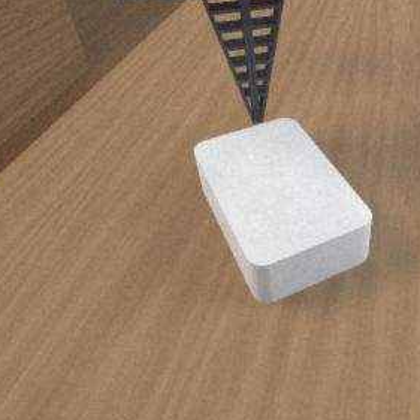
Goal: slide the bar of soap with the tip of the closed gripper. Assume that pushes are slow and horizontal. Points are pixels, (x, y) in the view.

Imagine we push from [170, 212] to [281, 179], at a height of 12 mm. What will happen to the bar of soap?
It slides, and turns clockwise by about 30° (seen from above).

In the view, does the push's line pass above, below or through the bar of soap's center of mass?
Above it

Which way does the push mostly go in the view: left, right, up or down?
right
